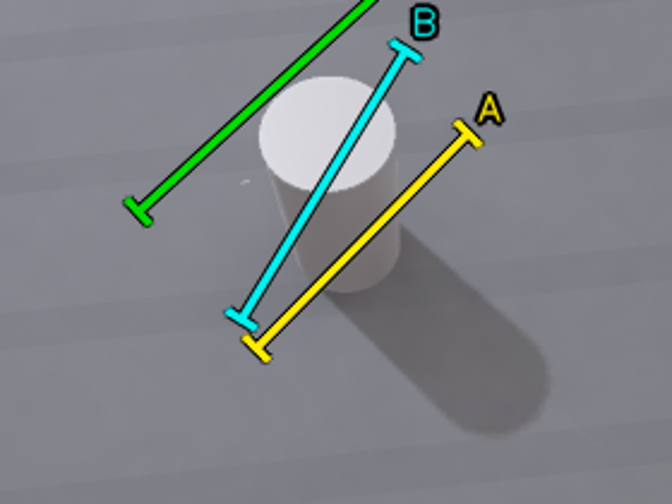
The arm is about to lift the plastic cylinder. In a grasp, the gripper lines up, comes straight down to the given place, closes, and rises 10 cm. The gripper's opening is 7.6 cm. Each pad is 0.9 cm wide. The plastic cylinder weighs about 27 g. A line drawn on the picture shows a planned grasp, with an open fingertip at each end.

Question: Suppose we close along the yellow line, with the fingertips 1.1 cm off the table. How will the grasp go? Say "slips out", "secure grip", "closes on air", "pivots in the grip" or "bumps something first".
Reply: secure grip
